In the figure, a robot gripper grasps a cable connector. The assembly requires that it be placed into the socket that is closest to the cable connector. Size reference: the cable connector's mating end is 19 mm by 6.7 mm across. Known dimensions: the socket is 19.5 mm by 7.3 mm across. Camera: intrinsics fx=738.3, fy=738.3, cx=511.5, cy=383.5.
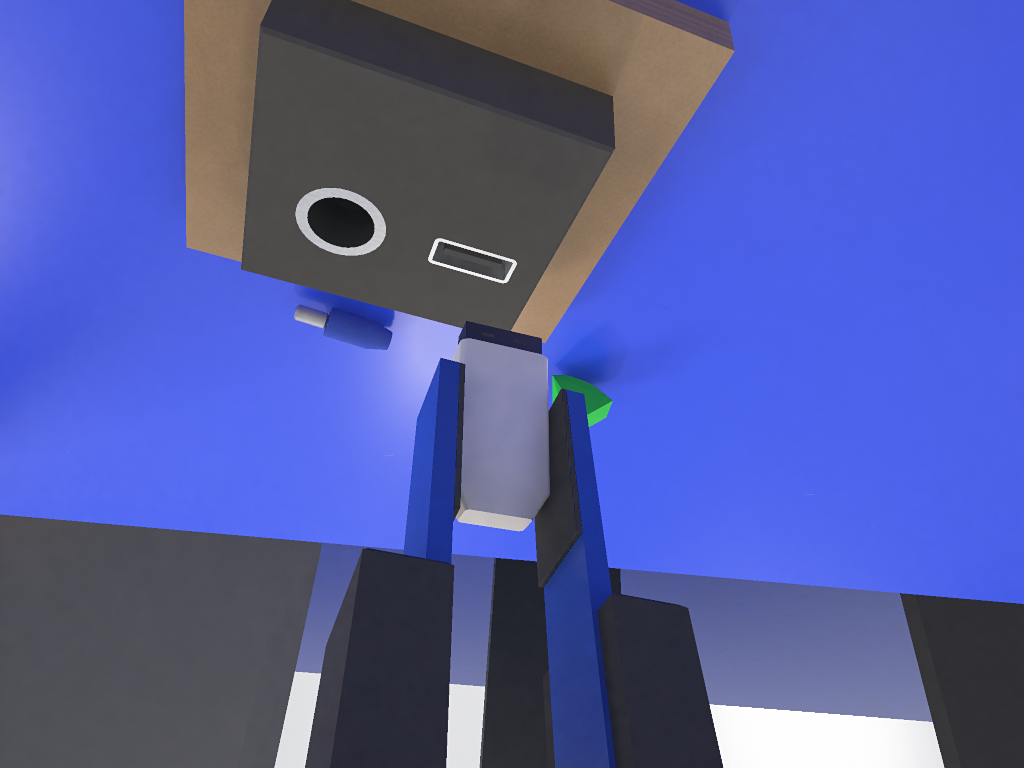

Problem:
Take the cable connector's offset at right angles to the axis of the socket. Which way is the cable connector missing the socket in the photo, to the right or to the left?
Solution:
It's missing it to the right.
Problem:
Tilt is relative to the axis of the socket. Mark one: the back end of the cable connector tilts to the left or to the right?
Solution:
right
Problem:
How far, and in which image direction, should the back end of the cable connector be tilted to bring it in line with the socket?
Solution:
2.4° to the left
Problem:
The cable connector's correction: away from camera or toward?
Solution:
Toward the camera.
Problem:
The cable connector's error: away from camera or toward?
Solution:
Away from the camera.
